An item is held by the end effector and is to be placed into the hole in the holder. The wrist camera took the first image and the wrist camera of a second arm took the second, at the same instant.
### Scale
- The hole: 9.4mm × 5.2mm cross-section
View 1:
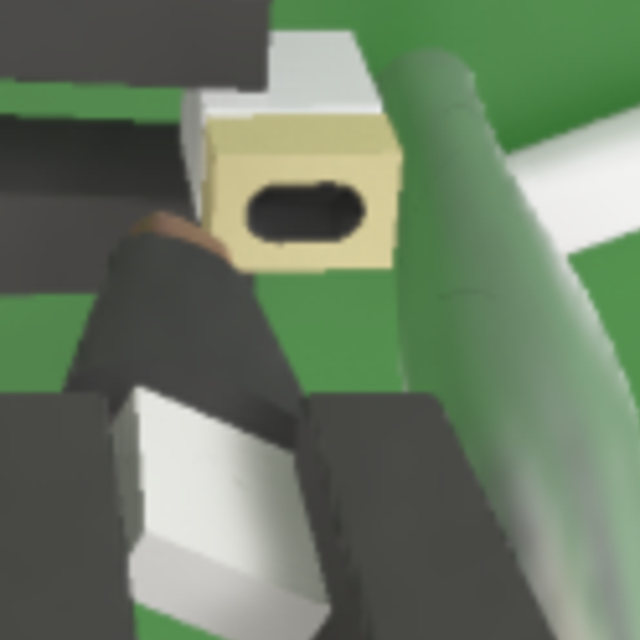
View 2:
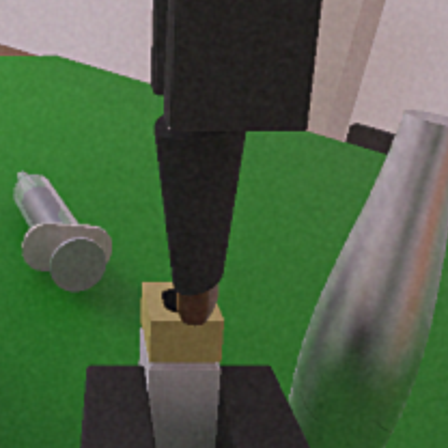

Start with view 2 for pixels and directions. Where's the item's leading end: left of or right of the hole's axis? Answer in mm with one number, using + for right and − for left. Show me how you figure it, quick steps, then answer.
Tip at [197, 314], hole at [180, 300]
Gap along the axis ≈ 2.4 mm
Pushed straight in, it lands at [196, 329]
Its miss has a component of 17.3 px right
Scale that way ≈ 6.77 px/mm
Offset = 17.3 / 6.77 = 2.6 mm
So: +2.6
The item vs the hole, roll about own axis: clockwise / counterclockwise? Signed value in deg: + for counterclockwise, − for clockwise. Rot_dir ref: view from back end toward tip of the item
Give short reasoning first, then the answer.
Across its tip, its midline runs from [185, 312] to [209, 316]
Matched to the hole, that would run from [184, 315] to [210, 314]
So it's rolled about 26° clockwise
So: -26
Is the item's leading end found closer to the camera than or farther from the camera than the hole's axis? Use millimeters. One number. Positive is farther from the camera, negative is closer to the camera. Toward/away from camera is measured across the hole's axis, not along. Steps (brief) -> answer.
View 2: tip at [197, 314], hole at [180, 300]
View 1: tip at [178, 240], hole at [304, 213]
Let g be the gap along the axis, d the offset away from view 2's camera, and s the offset to the right in view 2
s ≈ 2.5 mm
In view 2 it looks -1.9 mm out along the axis: 0.92 g + 0.4 d = -1.9
In view 1 it looks -10.2 mm across the axis (right is positive): 0.89 d - 0.46 s = -10.2
Solving: g = 2.4 mm, d = -10.2 mm
So: -10.2
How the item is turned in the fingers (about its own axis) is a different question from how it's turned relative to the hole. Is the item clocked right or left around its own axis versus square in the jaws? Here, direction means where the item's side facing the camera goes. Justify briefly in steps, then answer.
Across its tip, its midline runs from [185, 312] to [209, 316]
Square in the fingers, that would run from [184, 315] to [210, 314]
So it's rolled about 25° left
So: Left
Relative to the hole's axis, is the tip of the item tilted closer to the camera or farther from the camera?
Farther
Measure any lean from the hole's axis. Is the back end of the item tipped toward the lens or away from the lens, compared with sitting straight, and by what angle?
Toward the lens, 3°
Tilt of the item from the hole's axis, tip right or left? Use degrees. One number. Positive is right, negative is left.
+2
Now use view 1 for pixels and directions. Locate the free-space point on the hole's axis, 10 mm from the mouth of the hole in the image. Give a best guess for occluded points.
[326, 279]
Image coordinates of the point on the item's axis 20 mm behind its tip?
[194, 377]
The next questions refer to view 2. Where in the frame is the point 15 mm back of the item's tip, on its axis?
[200, 216]
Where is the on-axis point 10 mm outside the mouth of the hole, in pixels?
[184, 239]
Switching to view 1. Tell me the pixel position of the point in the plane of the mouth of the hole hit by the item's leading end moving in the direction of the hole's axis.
[175, 224]
